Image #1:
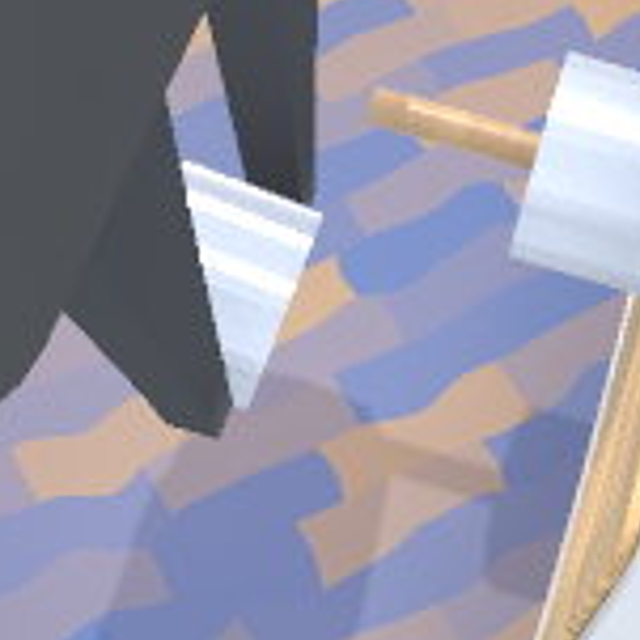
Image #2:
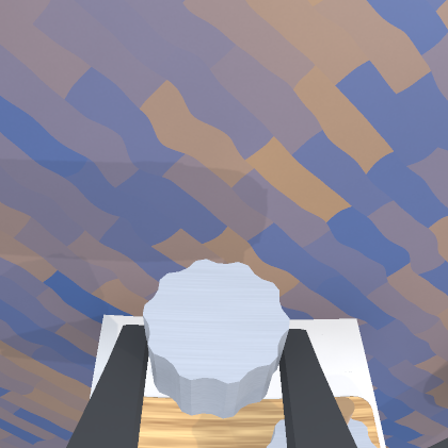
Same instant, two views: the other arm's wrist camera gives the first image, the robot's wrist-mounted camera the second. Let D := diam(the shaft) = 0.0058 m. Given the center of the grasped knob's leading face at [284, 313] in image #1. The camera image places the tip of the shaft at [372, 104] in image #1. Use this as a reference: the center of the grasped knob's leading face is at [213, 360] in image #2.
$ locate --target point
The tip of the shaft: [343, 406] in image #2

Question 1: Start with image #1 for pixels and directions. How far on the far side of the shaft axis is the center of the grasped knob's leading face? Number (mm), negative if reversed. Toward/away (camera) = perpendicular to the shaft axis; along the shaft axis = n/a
-6

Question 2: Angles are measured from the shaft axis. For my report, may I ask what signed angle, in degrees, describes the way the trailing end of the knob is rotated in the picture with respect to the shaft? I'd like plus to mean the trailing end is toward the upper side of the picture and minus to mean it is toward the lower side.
+4°

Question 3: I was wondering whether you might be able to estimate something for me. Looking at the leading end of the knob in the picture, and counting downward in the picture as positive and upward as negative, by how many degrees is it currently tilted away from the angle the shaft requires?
+4°

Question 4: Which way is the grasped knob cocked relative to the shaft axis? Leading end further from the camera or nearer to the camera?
Further

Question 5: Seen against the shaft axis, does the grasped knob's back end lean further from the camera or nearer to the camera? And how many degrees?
9° nearer

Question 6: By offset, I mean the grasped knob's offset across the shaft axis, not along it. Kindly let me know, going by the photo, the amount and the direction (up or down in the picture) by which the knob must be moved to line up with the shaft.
Up, 34 mm

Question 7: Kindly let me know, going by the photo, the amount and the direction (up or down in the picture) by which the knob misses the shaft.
Down, 34 mm

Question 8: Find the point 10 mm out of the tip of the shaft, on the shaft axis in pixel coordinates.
[309, 86]

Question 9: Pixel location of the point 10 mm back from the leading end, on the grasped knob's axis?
[221, 288]

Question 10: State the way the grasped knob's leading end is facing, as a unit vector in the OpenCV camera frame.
[0.93, 0.36, 0.01]

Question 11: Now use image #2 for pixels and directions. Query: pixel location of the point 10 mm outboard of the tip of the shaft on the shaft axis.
[352, 384]

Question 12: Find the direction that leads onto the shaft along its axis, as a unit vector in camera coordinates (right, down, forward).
[-0.04, 0.84, 0.53]

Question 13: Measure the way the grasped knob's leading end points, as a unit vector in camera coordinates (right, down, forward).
[-0.03, 0.74, 0.67]

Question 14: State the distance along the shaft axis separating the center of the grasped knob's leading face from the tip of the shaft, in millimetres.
3

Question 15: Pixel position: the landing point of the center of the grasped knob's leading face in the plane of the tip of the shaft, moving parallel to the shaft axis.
[213, 366]

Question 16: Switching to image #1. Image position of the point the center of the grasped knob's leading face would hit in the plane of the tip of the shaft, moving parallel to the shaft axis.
[302, 318]

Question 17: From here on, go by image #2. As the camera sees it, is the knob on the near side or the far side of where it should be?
the far side

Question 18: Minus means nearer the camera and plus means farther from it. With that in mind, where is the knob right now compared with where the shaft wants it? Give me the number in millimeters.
+4 mm

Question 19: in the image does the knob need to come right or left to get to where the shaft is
right

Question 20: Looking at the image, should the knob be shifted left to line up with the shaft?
No
